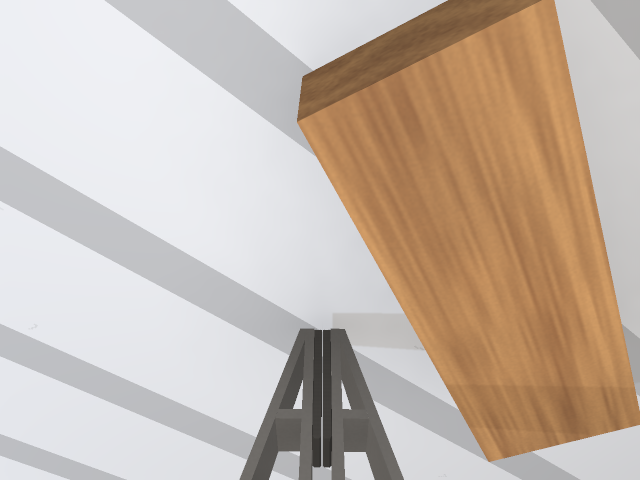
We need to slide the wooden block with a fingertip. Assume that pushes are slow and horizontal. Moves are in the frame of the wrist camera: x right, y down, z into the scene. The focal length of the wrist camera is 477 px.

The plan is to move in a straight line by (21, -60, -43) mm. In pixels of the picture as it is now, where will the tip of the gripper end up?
(437, 69)

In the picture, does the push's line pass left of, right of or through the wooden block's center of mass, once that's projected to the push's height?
Left of it

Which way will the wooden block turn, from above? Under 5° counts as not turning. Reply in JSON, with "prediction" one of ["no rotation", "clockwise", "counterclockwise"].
{"prediction": "clockwise"}
